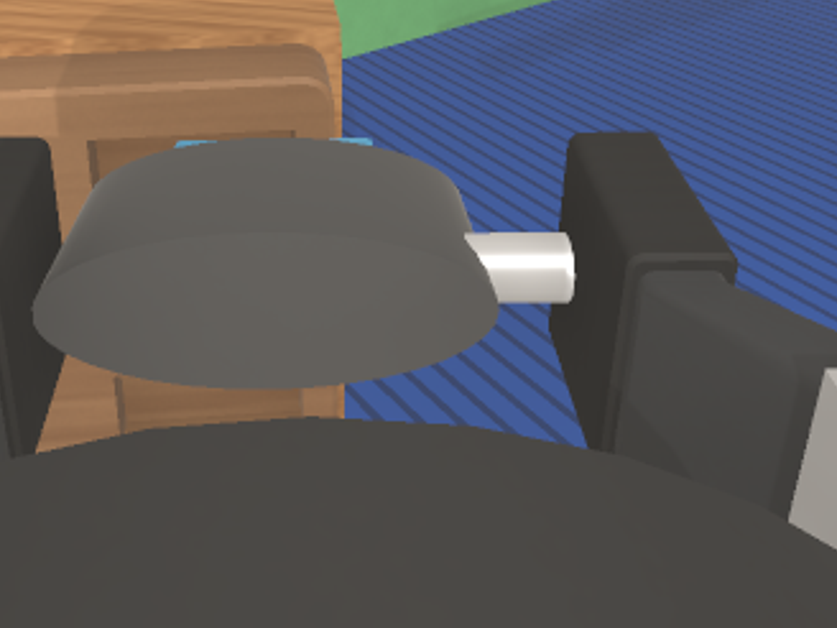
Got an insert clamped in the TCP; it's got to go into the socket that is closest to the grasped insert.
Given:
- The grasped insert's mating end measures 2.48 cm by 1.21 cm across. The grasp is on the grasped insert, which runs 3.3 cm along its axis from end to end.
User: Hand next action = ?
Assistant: Swing the insert's tail end 4° right and 7° away from the camera, pivoting on its leading end. Move the insert 10.7 mm left and 3.4 mm away from the camera. Then slide it straight in.
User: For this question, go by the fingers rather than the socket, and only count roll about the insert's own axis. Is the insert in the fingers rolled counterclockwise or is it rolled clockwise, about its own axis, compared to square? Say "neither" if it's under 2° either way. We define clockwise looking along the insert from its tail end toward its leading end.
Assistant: neither
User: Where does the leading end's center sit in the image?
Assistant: [275, 180]
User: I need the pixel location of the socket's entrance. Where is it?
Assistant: [194, 183]
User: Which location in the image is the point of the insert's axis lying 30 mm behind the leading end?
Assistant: [266, 295]
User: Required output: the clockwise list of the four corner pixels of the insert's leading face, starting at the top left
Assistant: [183, 140], [366, 138], [366, 220], [186, 222]
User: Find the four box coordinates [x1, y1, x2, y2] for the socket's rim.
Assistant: [86, 129, 297, 236]
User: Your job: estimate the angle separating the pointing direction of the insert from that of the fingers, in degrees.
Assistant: 9°
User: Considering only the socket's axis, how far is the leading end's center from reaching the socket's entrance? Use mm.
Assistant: 5.6 mm
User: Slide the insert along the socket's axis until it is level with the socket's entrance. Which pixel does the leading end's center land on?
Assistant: [273, 159]
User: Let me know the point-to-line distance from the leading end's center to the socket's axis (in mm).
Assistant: 11.3 mm
